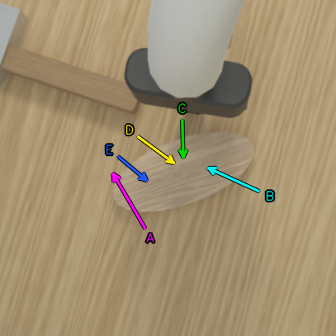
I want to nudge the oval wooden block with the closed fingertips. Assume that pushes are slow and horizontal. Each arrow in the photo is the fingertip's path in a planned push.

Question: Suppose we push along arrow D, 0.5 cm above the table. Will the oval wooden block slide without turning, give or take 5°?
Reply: Yes.
